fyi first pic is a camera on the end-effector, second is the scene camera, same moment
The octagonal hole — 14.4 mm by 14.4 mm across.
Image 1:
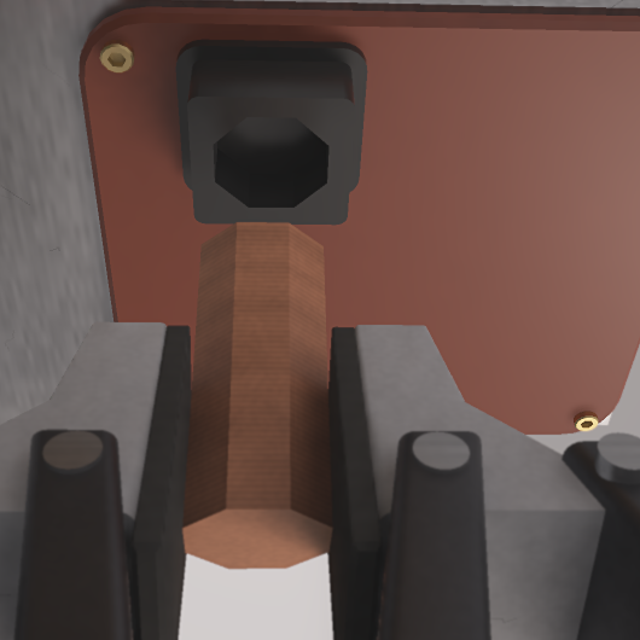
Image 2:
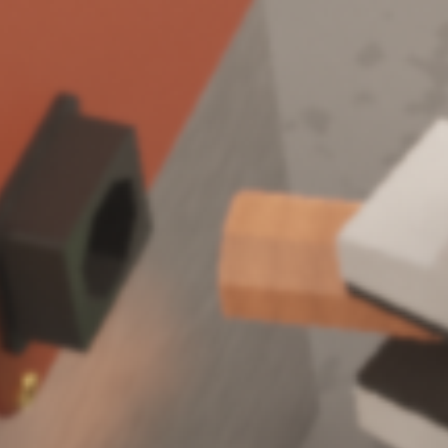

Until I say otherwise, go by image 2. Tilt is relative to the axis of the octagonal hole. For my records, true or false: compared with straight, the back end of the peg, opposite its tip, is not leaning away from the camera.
False
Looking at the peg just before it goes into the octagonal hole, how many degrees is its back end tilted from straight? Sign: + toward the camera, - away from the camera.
-5°
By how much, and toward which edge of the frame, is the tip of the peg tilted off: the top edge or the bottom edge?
7° toward the bottom edge
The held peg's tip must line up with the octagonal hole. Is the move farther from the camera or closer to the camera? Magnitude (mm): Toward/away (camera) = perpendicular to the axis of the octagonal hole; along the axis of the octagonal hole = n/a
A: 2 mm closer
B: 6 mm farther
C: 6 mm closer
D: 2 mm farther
A
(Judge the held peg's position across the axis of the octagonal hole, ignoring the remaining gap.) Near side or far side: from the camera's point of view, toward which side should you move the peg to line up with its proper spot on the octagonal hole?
Near side
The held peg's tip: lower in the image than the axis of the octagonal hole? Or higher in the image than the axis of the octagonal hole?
Higher
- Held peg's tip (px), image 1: x=262, y=260
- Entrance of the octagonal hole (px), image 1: x=271, y=164
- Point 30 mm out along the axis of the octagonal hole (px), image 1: x=268, y=341
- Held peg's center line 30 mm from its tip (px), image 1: x=258, y=501
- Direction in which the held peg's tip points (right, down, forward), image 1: [-0.03, -0.77, 0.64]
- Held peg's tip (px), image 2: x=236, y=253
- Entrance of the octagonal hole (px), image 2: x=109, y=239
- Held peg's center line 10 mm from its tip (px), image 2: x=319, y=262
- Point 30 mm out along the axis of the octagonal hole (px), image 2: x=347, y=296
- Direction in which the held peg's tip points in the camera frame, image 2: [-0.99, -0.08, 0.13]
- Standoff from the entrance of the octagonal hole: 15 mm
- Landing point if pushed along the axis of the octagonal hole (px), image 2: x=120, y=226
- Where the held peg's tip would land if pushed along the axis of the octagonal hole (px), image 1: x=264, y=182
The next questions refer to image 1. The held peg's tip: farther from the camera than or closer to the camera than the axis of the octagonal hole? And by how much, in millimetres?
Farther, 3 mm
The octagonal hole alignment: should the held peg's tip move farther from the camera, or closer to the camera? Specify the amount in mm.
Closer, 3 mm
